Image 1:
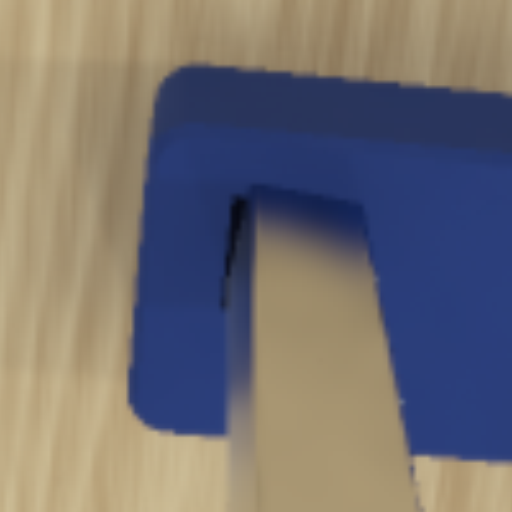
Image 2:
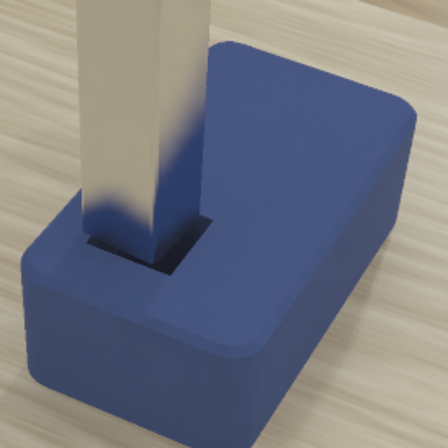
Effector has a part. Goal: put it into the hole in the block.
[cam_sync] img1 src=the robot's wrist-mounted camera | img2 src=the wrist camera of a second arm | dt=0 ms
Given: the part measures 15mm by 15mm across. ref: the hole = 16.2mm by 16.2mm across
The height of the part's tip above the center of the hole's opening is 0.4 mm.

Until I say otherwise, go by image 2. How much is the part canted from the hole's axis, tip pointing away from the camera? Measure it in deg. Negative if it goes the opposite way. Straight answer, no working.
0

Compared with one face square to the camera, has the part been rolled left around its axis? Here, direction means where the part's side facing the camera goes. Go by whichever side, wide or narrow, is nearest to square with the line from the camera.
Yes

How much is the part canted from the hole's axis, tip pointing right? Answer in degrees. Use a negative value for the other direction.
0

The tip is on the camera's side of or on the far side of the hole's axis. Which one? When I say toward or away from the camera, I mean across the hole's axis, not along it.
Far side

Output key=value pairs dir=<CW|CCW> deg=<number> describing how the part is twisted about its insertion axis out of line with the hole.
dir=CW deg=6

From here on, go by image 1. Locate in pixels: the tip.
(295, 246)

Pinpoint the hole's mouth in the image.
(288, 259)

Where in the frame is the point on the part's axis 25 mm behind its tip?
(302, 332)

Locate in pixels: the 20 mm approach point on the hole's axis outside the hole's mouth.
(293, 327)

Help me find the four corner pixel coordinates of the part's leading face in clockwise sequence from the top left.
(250, 181), (366, 204), (338, 309), (226, 287)

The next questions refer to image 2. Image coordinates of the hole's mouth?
(150, 231)

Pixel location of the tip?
(141, 223)

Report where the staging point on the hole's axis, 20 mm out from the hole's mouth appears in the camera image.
(152, 134)

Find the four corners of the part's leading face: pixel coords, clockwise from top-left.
(80, 230), (130, 184), (202, 217), (153, 265)

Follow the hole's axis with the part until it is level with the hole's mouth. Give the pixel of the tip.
(141, 225)

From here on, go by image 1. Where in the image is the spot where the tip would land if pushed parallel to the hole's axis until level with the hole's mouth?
(295, 245)

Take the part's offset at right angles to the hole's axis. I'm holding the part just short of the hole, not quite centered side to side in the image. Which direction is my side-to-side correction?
Leftward.
